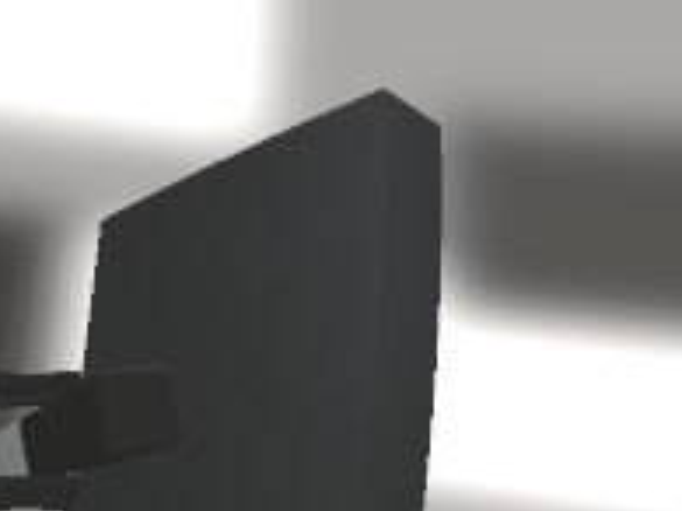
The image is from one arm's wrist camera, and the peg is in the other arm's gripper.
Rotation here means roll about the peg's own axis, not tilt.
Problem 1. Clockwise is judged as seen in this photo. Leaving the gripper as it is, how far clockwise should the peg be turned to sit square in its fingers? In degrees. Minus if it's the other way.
18

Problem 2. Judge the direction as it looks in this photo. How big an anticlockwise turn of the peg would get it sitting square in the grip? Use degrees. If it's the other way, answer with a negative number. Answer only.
-18
